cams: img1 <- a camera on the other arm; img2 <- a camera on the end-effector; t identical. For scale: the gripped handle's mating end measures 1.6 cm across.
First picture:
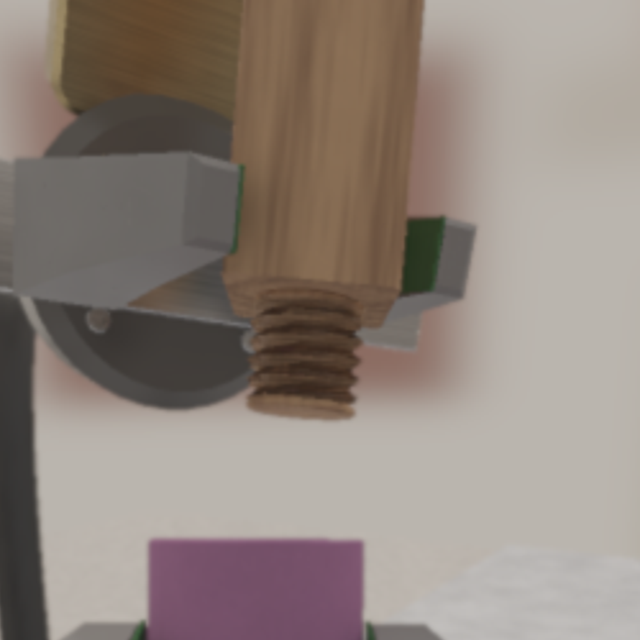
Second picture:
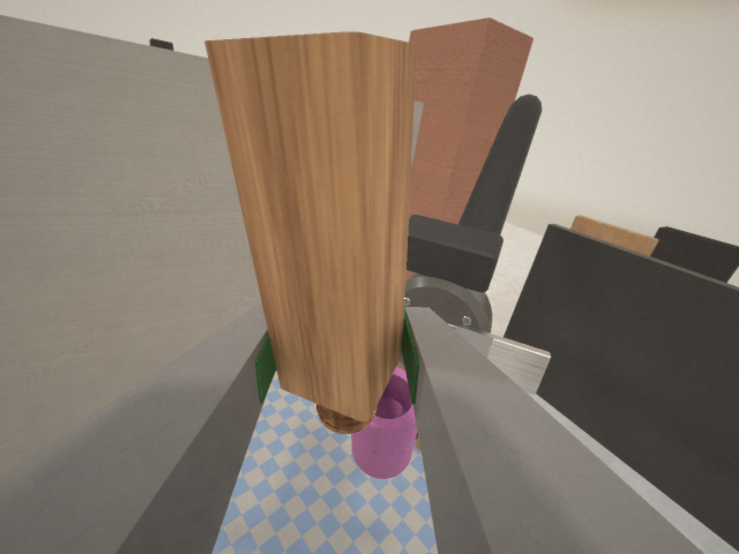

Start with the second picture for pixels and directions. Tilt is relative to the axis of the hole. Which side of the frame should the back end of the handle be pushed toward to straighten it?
Right
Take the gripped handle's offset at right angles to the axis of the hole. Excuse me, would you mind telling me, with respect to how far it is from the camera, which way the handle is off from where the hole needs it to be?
Too near the camera
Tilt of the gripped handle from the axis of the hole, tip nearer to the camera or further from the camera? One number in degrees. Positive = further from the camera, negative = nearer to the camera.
-5.0
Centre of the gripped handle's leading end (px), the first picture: (300, 413)
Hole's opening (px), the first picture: (257, 538)
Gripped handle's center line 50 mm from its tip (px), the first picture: (331, 33)
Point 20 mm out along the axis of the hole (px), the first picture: (258, 360)
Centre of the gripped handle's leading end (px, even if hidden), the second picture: (347, 407)
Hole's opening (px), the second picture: (387, 394)
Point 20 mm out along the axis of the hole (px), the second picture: (392, 355)
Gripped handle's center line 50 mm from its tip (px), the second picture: (334, 233)
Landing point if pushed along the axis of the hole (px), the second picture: (347, 440)
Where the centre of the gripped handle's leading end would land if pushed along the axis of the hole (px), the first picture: (299, 539)
